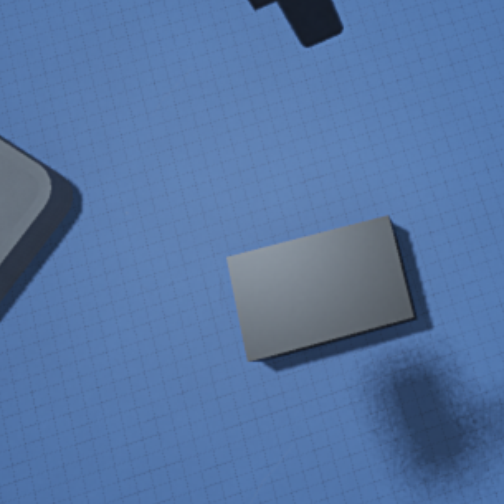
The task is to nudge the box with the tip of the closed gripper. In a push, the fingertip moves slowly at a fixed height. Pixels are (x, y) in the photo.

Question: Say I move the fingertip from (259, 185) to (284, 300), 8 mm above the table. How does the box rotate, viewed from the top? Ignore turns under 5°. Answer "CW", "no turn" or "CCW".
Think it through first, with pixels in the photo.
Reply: In the photo, it goes mostly down.
The center of mass is at (324, 289).
The push's line passes left of the center of mass.
Pushing down, left of the center of mass, turns it counterclockwise.
Answer: CCW
